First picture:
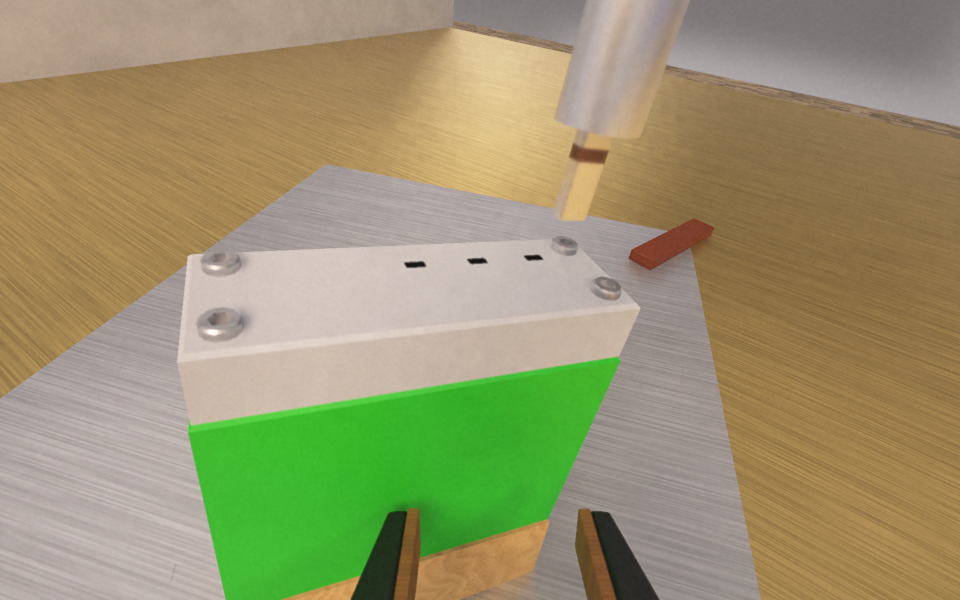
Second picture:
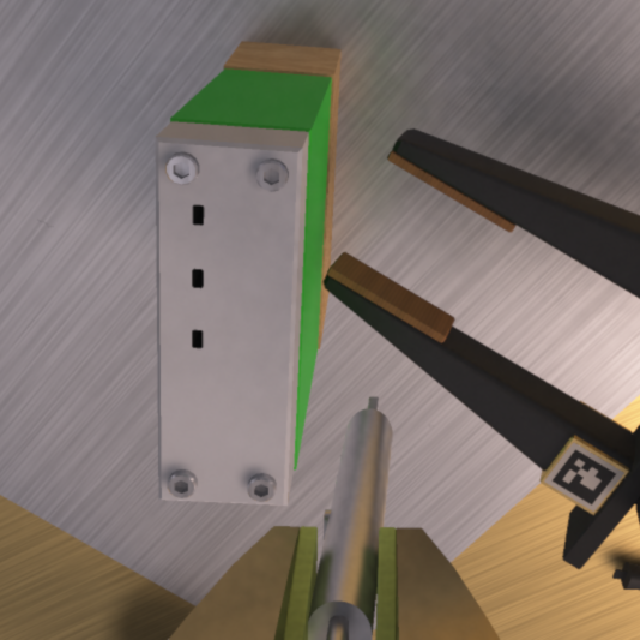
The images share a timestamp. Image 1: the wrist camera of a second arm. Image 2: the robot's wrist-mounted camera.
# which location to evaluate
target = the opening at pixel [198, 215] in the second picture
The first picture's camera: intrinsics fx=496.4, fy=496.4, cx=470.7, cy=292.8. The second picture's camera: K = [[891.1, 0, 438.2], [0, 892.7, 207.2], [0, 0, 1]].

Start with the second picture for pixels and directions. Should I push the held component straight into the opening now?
No. Tilt the held component's back end 4° to the right and 2° away from the viewer, pivoting on its leading end. Turn it 2° clockwise, as seen from its back end. Shift the held component 40.9 mm to the left and 14.2 mm toward the viewer. Then slide it straight in.

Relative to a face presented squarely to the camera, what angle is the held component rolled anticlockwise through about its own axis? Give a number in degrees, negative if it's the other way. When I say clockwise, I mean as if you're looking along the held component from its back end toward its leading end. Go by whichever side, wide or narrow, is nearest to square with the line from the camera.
+6

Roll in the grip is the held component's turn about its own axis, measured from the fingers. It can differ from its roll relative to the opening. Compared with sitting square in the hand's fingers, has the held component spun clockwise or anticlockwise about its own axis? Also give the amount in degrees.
0°
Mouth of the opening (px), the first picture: [533, 257]
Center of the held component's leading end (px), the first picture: [568, 217]
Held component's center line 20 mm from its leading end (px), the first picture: [631, 21]
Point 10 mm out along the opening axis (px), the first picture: [545, 216]
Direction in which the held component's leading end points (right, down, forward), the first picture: [-0.20, 0.84, 0.50]
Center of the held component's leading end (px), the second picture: [373, 406]
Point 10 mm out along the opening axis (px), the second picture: [186, 232]
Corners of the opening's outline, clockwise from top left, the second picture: [192, 204], [203, 205], [203, 225], [192, 224]
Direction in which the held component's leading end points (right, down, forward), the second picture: [0.00, -0.26, 0.97]
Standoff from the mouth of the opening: 29.4 mm
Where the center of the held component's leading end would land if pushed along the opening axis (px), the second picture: [377, 331]
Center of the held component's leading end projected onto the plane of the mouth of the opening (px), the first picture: [512, 396]
